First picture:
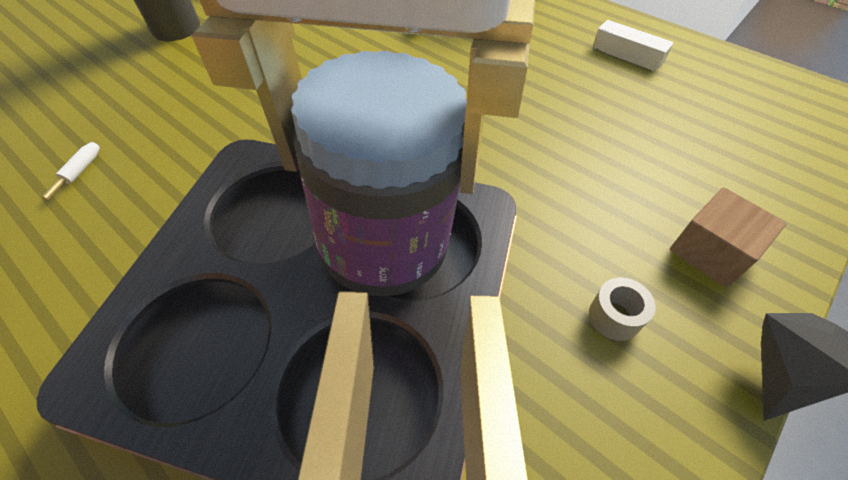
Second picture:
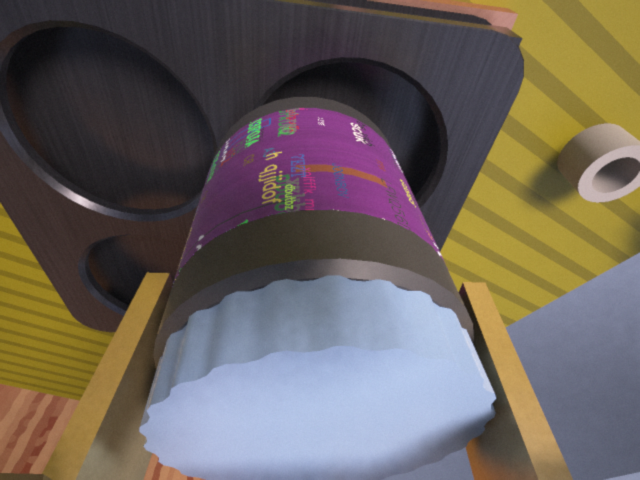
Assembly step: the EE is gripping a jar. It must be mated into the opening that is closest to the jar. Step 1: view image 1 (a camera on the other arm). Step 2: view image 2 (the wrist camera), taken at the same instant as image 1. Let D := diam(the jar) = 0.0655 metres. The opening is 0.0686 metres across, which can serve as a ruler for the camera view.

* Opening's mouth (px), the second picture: x=343, y=166

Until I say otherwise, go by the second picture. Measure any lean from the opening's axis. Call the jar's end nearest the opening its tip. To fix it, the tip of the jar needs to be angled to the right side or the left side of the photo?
It needs to be angled to the right side.

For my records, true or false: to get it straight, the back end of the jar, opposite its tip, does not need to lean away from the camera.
False
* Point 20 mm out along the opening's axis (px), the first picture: x=410, y=214
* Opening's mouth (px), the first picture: x=412, y=238
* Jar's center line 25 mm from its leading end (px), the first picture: x=382, y=209
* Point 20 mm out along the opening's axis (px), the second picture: x=345, y=200
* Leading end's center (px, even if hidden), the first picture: x=383, y=241
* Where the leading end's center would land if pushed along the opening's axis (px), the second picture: x=305, y=180

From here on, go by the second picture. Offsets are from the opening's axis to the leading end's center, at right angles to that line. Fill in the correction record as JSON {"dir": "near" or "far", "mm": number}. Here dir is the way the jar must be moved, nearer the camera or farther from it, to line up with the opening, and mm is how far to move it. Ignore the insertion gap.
{"dir": "near", "mm": 6.2}

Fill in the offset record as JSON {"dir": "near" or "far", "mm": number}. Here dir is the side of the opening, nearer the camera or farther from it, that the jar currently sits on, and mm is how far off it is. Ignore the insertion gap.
{"dir": "far", "mm": 6.2}
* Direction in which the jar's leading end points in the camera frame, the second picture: [-0.07, -0.66, 0.75]
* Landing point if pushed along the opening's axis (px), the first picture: x=383, y=245
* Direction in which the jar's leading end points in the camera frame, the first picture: [-0.07, 0.58, 0.81]
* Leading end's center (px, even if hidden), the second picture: x=305, y=186

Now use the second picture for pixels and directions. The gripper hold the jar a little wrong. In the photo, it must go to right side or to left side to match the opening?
Right side

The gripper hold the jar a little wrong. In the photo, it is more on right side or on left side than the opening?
Left side

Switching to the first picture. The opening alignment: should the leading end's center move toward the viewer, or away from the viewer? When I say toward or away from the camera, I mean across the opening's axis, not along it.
Away

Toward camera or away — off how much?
1.9 mm toward the camera.
